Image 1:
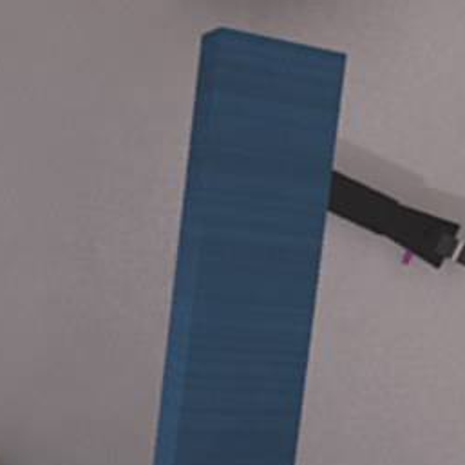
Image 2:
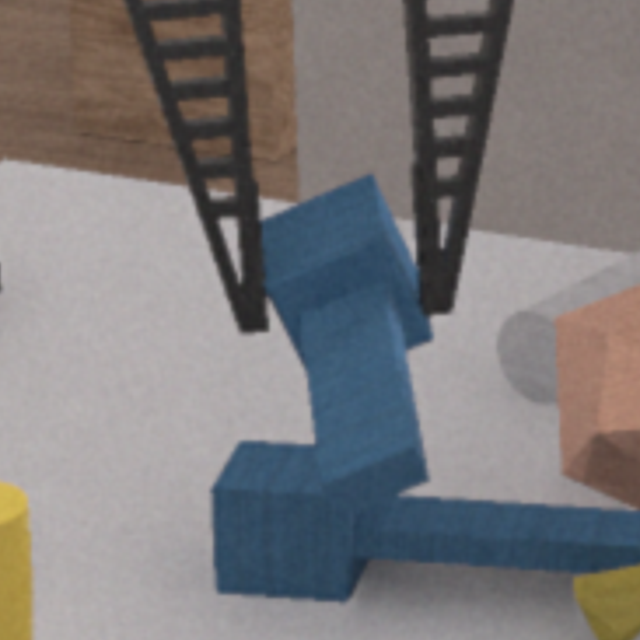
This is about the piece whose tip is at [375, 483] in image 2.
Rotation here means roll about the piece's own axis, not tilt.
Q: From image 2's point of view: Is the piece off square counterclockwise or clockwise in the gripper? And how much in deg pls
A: 22° counterclockwise
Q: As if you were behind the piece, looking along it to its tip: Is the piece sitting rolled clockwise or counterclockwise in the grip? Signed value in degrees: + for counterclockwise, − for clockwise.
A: -22
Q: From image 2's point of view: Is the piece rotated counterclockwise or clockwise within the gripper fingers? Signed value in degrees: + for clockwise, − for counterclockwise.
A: -22
